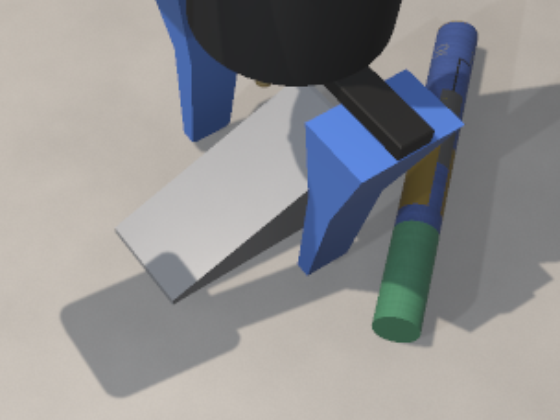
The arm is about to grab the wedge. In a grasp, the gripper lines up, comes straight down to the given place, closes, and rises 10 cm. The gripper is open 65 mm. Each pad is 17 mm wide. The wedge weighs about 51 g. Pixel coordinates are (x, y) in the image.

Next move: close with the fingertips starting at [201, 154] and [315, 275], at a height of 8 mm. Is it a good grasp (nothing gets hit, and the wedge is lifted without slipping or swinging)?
Yes.
